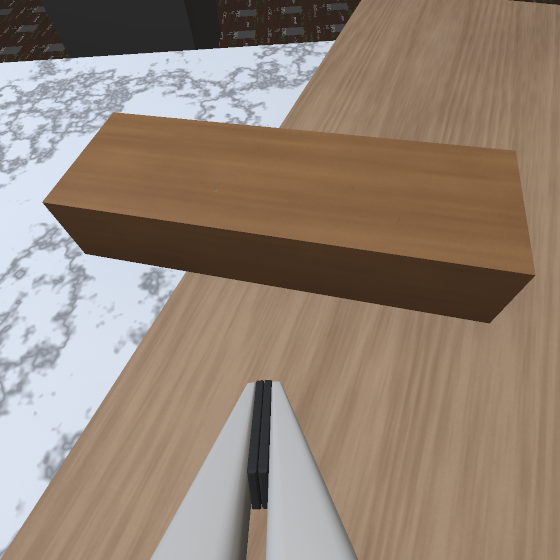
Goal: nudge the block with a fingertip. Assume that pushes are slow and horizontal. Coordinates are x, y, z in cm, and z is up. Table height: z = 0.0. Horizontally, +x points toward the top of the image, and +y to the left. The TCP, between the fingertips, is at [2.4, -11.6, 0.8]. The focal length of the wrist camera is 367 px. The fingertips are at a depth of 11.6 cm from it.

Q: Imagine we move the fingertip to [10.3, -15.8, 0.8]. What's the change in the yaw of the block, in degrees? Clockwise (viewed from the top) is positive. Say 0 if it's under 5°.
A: -26
